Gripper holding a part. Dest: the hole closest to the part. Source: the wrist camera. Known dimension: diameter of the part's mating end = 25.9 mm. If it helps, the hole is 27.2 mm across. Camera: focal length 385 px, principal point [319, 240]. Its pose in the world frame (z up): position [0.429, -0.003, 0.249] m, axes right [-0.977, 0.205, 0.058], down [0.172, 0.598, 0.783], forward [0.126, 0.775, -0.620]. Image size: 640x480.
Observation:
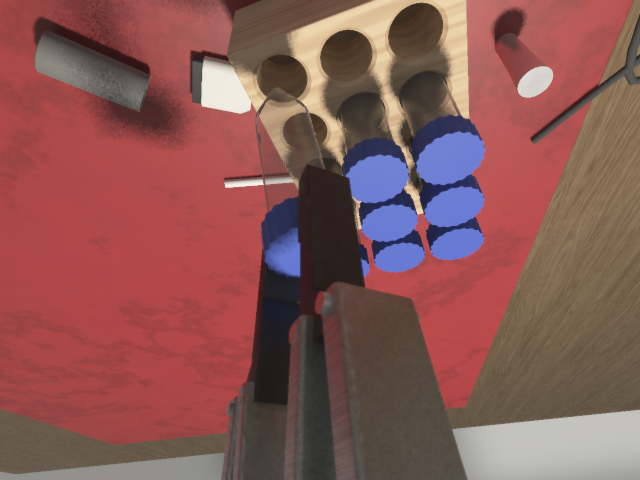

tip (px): [276, 93]
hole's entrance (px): [282, 81]
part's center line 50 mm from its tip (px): [290, 159]
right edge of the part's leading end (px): [283, 93]
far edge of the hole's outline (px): [281, 104]
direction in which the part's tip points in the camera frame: [-0.18, -0.79, 0.59]
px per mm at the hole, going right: 1.9
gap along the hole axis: 17 mm
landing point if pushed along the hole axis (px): [277, 75]

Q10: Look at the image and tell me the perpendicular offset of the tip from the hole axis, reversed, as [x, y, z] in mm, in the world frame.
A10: [-1.6, 3.7, 0.0]

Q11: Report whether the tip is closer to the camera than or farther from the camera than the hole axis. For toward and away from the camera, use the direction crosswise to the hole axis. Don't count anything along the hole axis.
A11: closer

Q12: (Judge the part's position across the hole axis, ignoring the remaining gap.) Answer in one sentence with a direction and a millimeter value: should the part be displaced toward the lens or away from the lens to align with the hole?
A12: It should be displaced 3 mm away from the lens.

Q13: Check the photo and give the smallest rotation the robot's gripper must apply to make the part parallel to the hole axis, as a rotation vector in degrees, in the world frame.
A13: [3, 7, 0]

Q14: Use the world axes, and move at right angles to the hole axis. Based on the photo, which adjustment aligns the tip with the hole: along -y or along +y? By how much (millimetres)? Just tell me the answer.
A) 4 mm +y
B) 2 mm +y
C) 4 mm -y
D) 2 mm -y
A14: A

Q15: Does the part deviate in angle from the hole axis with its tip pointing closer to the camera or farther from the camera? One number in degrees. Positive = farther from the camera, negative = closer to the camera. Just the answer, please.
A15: -1

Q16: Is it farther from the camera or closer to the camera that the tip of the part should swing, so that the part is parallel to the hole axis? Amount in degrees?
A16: farther, 1 degree

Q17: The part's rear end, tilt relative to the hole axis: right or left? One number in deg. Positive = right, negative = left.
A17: 7

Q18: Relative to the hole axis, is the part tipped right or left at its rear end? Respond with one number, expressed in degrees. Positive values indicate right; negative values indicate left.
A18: 7
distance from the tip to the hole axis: 4 mm
